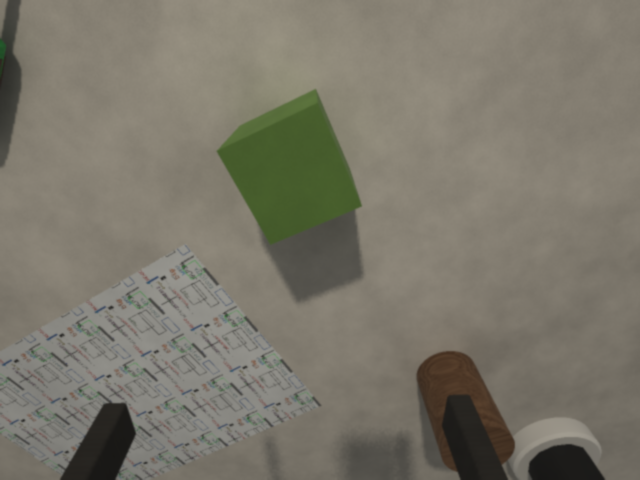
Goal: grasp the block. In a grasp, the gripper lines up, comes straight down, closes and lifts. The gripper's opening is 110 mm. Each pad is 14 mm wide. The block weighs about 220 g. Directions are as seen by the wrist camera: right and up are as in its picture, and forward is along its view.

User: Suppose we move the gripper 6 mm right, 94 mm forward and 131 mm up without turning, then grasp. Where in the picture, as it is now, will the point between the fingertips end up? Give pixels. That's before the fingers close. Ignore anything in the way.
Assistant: (312, 124)

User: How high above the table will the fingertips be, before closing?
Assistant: 32 mm

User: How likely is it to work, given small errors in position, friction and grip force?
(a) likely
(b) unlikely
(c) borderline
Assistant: c

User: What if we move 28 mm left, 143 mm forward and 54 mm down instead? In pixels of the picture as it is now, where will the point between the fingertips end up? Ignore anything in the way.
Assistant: (266, 400)

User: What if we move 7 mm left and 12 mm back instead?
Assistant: (264, 431)

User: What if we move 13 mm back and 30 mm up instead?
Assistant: (285, 340)

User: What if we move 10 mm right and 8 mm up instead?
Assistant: (316, 390)

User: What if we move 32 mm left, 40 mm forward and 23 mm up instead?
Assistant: (226, 323)

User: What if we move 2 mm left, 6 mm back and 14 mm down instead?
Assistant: (282, 464)

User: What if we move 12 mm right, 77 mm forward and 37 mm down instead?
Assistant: (322, 417)

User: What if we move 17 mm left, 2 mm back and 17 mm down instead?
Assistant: (240, 464)
